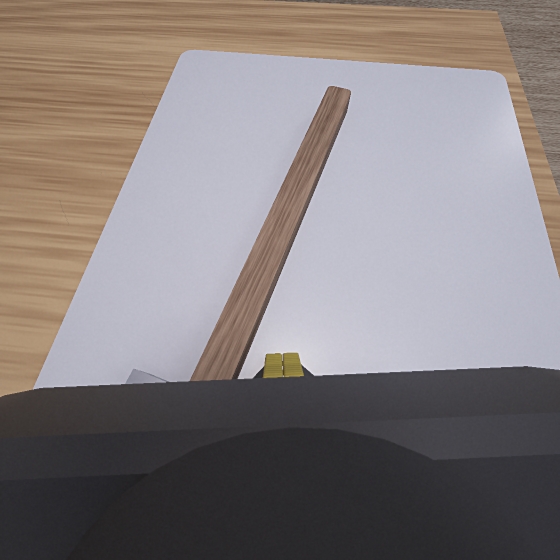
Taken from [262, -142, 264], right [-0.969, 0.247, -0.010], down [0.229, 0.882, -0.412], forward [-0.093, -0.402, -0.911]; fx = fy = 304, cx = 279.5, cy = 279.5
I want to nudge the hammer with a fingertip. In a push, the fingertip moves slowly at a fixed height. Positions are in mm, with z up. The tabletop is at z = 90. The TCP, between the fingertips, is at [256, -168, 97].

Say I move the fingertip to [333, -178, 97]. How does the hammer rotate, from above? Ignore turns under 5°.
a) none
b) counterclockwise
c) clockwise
b

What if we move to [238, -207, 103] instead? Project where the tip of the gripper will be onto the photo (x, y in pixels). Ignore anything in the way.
[295, 284]

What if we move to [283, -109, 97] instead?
[255, 506]
